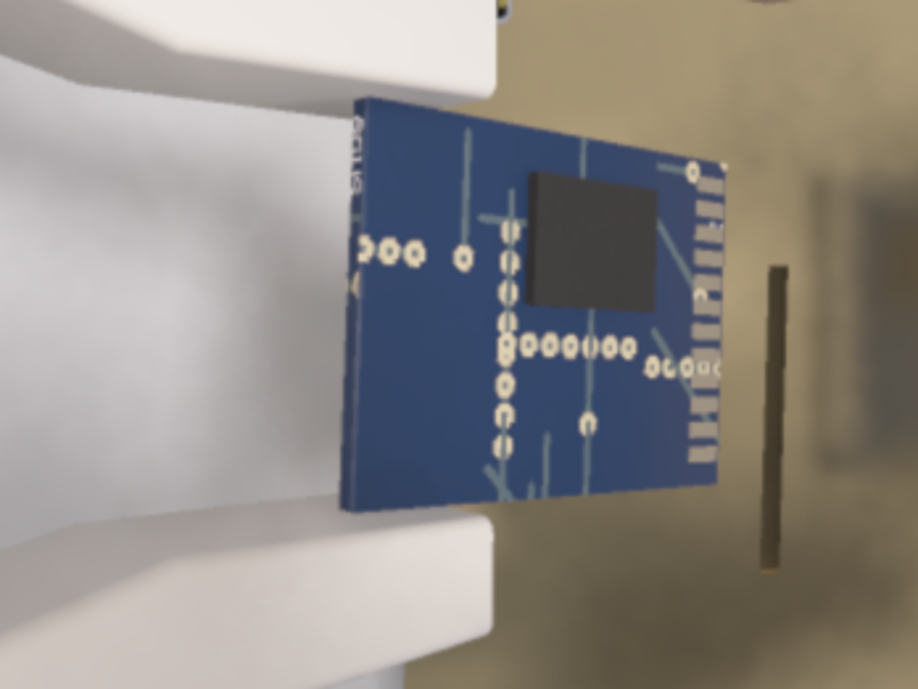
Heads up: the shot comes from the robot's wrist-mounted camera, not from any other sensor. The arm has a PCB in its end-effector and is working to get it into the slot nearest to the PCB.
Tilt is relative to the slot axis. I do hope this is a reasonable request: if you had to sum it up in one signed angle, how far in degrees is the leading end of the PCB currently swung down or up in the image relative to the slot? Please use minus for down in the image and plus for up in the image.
-2.1°
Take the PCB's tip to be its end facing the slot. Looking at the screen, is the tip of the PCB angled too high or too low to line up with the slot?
Too low
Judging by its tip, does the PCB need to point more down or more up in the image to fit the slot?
up
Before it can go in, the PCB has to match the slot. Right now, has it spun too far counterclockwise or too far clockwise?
counterclockwise
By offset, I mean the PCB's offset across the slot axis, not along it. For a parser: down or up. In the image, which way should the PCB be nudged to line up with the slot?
down
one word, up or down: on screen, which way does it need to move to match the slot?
down
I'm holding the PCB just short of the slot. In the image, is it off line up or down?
up
